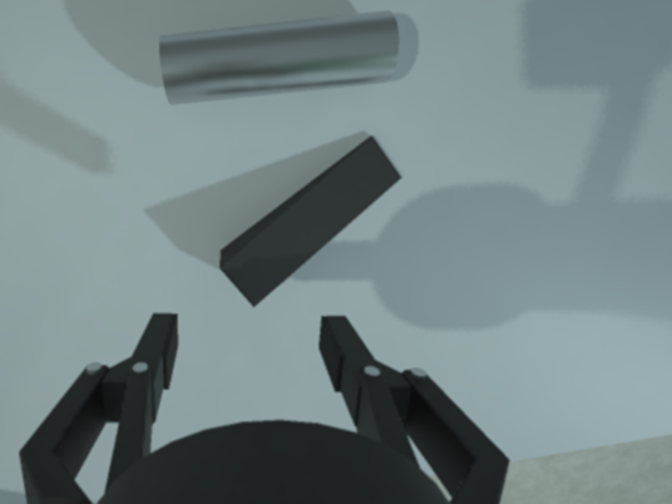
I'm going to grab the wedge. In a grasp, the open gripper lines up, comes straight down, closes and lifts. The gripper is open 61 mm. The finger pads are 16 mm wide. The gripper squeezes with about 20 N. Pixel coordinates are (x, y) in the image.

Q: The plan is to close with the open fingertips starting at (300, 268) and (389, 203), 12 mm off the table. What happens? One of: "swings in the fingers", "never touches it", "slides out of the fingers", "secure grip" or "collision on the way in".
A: collision on the way in
